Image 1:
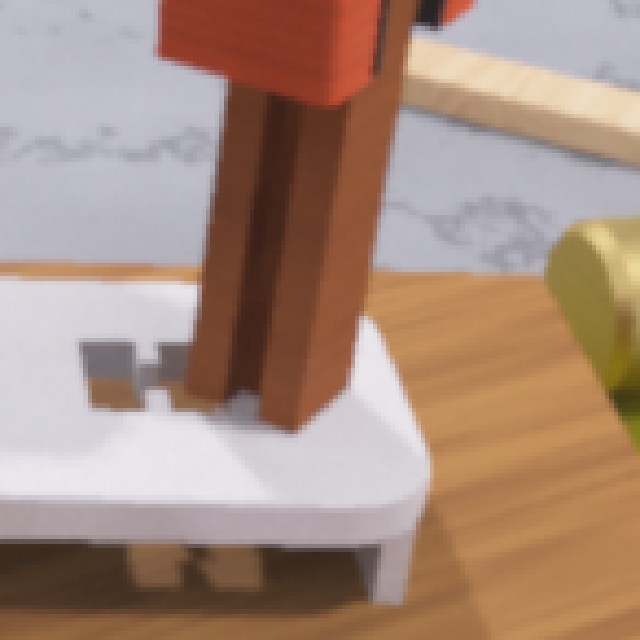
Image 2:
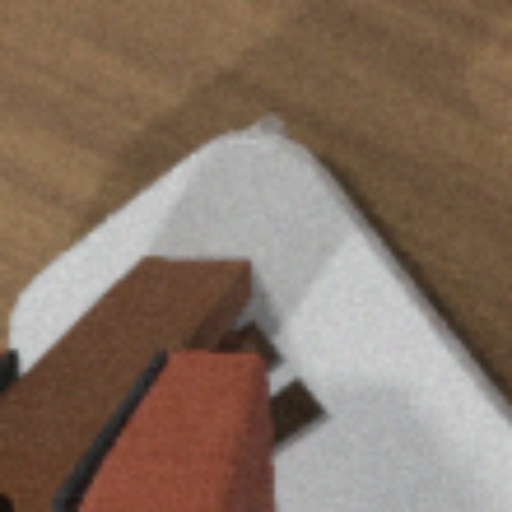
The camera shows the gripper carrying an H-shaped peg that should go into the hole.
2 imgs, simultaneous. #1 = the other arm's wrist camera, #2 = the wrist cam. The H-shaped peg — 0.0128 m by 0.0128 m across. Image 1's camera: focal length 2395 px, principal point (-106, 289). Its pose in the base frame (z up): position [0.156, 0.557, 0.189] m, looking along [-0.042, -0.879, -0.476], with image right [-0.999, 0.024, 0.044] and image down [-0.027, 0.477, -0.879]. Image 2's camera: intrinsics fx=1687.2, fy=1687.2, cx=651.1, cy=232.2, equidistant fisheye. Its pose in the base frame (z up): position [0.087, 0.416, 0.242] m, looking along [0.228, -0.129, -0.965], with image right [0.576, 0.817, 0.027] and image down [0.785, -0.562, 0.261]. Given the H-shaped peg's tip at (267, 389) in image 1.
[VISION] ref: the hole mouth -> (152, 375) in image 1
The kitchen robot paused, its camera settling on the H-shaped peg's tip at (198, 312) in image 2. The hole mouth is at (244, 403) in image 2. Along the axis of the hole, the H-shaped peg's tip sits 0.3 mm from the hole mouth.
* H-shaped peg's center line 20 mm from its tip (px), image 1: (294, 216)
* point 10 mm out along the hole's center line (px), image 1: (162, 291)
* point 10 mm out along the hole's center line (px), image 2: (226, 435)
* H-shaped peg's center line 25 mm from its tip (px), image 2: (139, 386)
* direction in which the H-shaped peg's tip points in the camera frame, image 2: [-0.02, -0.25, 0.97]
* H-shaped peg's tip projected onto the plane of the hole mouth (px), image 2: (199, 311)
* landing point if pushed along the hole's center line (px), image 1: (267, 391)
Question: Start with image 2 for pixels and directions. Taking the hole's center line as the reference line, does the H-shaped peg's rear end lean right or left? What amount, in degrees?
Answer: 1° left
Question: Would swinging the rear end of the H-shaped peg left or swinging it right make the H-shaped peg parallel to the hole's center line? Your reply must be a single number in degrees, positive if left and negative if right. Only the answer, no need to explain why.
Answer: -1
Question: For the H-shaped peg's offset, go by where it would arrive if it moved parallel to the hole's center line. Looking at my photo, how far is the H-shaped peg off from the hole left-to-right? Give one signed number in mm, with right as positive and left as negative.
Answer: -4.5 mm
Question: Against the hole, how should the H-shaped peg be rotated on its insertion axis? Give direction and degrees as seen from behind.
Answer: Anticlockwise 36°
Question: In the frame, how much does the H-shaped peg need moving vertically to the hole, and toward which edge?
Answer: 11.0 mm, toward the bottom edge
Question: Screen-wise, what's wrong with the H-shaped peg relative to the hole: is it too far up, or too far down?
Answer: It's too far up on the screen.
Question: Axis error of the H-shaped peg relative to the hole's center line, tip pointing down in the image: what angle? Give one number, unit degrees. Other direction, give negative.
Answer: 1
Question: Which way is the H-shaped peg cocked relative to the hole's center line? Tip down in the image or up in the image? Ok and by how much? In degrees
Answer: 1° down
